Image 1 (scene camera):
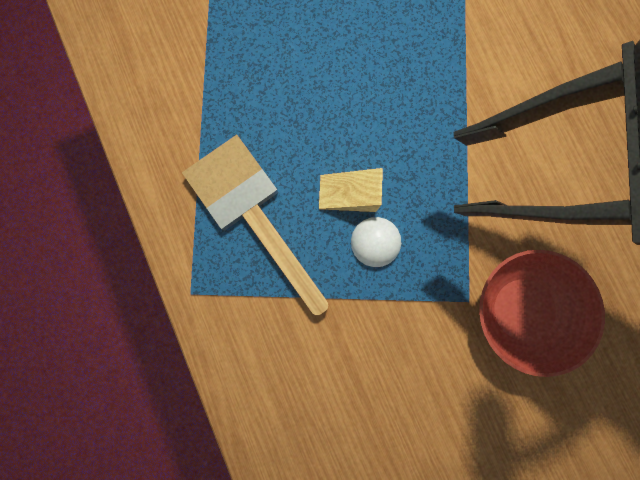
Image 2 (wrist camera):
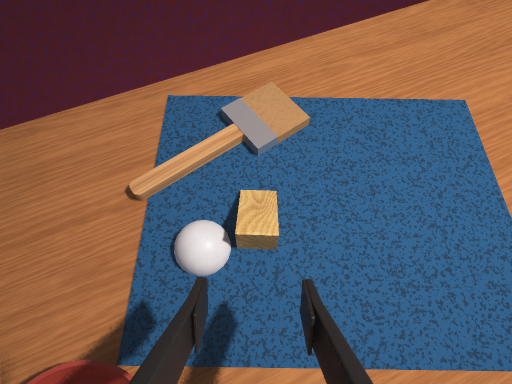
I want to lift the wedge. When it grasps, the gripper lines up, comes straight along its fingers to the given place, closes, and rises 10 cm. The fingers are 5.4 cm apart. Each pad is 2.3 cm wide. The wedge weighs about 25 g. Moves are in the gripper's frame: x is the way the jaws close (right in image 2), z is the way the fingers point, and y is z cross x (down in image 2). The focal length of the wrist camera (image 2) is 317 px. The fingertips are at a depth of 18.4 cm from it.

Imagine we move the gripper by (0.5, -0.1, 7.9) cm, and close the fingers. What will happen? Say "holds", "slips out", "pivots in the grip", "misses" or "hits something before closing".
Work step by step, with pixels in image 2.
Open fingertips: (228, 235) and (294, 236)
Their height above the table: 3.2 cm
Way in: clear.
The fingers overlap it by 0.4 cm from their tips.
Width at the pads: 3.4 cm
Once gripped, the pads press on it head-on.
Weight: about 25 g
Center of mass: (257, 222)
The pads can hold that.
Answer: holds
